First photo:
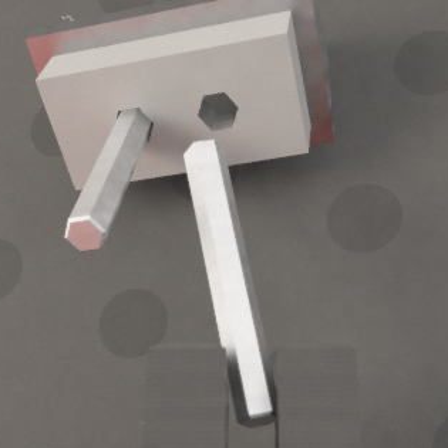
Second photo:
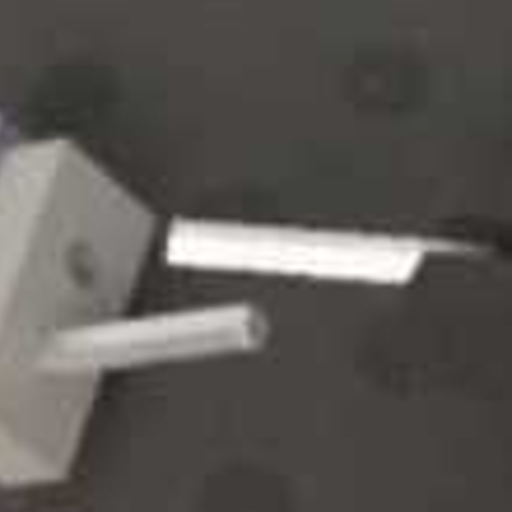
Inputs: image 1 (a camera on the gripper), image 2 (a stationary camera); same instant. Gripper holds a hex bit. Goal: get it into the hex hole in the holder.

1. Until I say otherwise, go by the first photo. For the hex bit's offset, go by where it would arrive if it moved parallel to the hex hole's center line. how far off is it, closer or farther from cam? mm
closer, 1 mm
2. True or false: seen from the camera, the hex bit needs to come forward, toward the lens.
False
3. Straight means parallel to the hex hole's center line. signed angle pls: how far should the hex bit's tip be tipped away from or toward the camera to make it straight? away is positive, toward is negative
+27°
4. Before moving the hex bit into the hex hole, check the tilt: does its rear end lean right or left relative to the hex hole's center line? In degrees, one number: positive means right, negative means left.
24
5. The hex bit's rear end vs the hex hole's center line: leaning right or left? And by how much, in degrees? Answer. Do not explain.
24 degrees right
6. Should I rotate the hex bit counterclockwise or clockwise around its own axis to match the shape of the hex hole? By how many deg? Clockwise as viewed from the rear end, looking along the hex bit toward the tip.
13 degrees counterclockwise
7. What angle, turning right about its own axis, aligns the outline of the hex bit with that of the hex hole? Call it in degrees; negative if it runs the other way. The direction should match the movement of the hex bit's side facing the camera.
-13
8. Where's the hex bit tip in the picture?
(203, 149)
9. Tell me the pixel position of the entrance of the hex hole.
(218, 111)
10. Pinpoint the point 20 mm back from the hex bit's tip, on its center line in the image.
(235, 304)
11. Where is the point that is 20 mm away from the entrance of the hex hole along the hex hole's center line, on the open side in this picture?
(197, 184)
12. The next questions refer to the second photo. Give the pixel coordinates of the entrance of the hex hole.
(84, 263)
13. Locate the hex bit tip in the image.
(171, 243)
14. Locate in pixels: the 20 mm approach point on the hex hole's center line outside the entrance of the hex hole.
(227, 240)
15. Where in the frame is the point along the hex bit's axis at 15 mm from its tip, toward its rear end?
(316, 255)
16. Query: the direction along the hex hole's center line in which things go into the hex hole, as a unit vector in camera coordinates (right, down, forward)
[-0.79, 0.09, 0.61]
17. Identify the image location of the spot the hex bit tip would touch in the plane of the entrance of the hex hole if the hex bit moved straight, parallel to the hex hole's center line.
(78, 258)
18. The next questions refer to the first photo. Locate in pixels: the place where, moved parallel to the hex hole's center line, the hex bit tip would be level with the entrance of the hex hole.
(216, 105)
